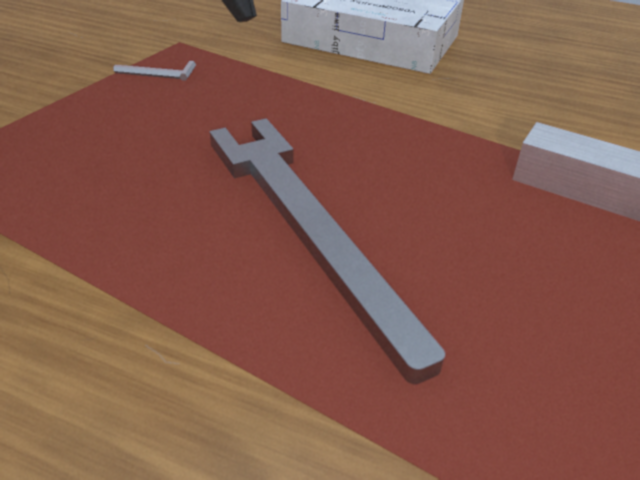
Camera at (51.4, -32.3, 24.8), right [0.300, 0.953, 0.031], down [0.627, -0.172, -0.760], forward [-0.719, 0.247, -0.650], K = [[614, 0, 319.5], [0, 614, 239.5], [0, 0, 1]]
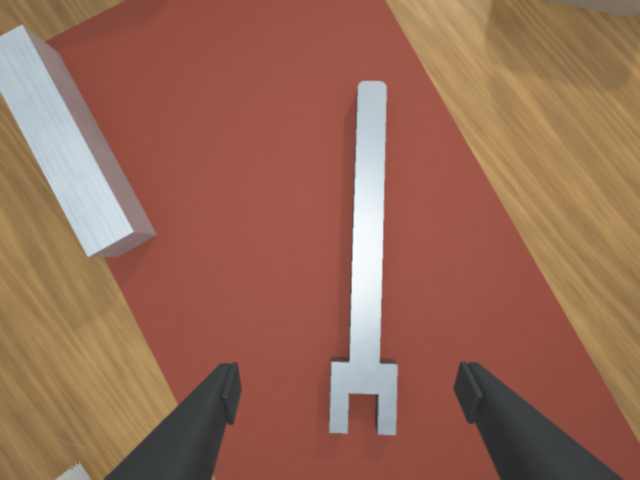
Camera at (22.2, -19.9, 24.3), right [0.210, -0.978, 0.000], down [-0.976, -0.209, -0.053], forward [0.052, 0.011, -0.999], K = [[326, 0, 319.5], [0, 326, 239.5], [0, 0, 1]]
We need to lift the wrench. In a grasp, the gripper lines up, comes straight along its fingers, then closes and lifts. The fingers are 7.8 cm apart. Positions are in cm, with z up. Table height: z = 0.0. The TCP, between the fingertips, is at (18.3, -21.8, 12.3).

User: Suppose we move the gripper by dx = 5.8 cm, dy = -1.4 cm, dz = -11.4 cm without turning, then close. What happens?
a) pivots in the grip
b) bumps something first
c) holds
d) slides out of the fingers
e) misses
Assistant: c

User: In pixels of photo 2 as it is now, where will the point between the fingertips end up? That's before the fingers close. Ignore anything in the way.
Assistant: (370, 241)

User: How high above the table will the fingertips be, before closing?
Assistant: 0.9 cm
